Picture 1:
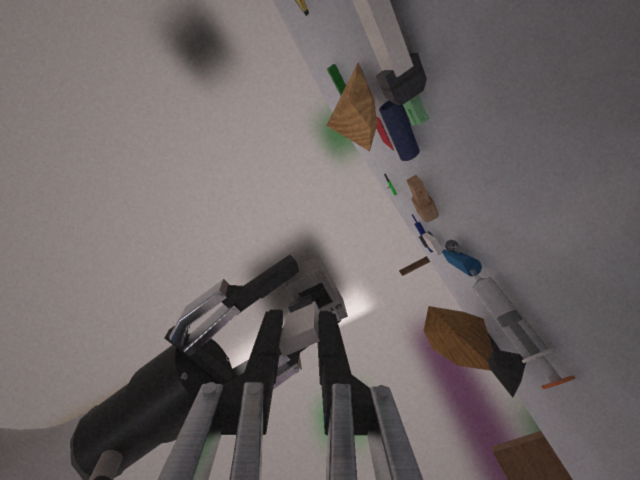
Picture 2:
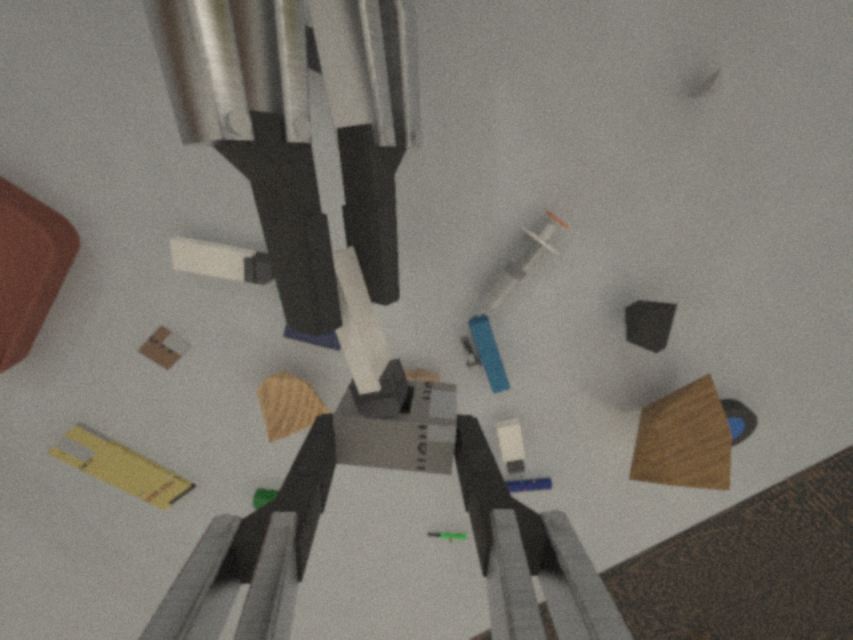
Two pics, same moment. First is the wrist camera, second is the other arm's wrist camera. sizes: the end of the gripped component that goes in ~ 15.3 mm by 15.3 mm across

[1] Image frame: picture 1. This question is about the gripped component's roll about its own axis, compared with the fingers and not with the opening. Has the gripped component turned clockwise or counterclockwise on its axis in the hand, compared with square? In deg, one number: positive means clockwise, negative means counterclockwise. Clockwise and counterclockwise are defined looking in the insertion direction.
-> -26
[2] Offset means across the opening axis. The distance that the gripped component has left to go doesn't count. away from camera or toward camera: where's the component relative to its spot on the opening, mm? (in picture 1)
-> away from camera, 4.7 mm
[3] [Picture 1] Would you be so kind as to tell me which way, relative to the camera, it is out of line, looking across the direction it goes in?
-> Away from the camera
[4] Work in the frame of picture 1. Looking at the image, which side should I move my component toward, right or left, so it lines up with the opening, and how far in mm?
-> Right, 8.2 mm
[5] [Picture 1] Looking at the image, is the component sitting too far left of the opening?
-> Yes
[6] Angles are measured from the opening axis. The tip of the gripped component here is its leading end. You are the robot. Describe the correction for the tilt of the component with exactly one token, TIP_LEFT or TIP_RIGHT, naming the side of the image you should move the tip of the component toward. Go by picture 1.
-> TIP_LEFT
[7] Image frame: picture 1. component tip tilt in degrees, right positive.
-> 3
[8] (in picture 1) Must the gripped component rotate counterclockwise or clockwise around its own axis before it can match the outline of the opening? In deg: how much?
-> counterclockwise, 4°
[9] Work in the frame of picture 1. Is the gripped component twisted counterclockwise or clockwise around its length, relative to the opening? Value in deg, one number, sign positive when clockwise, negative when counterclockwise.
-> 4
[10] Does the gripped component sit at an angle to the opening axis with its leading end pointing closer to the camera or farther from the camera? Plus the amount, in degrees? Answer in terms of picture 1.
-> farther, 19°
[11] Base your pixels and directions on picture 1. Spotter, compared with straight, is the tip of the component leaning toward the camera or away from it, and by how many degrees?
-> Away from the camera, 19°
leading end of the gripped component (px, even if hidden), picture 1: (304,306)
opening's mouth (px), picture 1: (315,297)
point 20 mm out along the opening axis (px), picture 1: (317,315)
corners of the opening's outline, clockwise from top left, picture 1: (299,293), (321,283), (332,301), (310,311)
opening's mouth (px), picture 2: (389,397)
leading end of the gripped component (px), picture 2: (388,407)
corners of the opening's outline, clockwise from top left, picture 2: (373,383), (414,386), (408,413), (362,409)
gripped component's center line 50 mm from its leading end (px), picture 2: (341,278)
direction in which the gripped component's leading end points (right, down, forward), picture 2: [0.28, 0.92, 0.28]
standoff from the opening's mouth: 2.3 mm
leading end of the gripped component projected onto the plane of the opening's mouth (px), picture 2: (388,412)
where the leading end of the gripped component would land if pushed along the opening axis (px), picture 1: (304,304)
